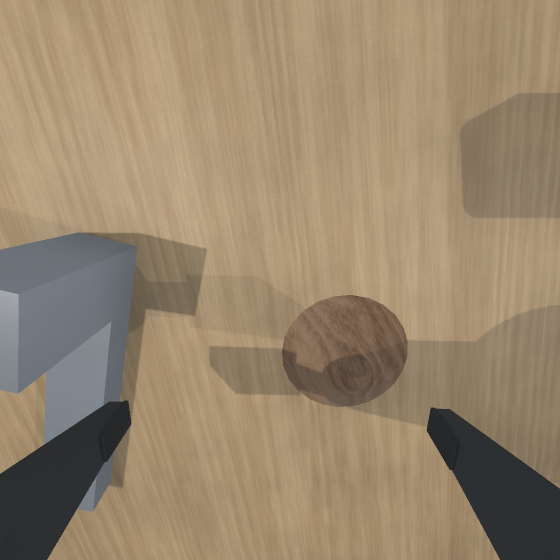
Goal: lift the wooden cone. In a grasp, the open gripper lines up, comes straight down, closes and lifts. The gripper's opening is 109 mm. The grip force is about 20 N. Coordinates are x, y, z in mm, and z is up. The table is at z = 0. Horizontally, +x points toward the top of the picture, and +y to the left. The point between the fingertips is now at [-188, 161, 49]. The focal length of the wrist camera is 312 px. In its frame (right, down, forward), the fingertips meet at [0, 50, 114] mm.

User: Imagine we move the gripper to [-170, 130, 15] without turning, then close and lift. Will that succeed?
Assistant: No.

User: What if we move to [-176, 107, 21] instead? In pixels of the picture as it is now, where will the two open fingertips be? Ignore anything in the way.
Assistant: [278, 346] and [525, 351]
